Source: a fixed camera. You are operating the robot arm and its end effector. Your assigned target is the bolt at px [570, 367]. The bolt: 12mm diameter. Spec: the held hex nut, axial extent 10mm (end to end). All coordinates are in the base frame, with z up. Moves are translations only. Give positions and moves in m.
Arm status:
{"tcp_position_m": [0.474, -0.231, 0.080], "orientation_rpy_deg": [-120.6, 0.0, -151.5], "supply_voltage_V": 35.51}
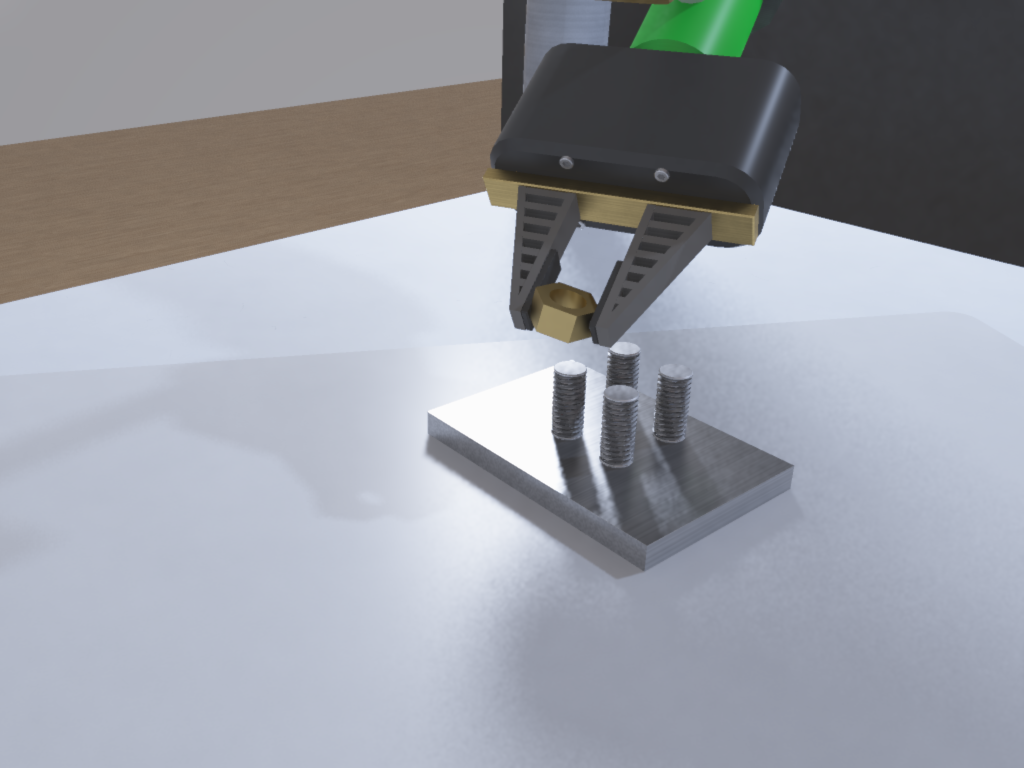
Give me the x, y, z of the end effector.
[0.474, -0.231, 0.080]
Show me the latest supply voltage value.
35.51 V
